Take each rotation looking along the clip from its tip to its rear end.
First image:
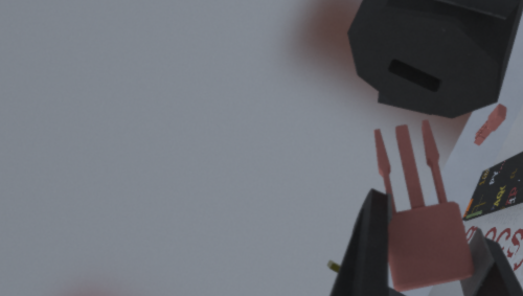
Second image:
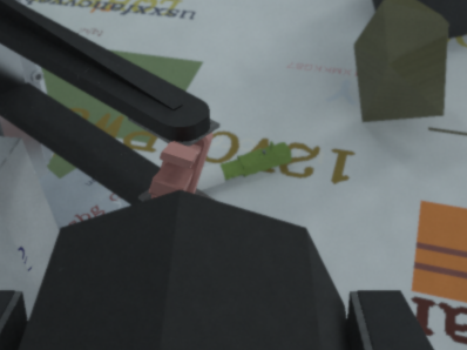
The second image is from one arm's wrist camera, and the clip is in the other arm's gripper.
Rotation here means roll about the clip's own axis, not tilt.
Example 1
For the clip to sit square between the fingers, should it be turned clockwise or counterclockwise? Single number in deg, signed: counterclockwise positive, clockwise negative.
18

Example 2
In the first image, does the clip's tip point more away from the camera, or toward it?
away

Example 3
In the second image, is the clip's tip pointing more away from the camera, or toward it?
toward
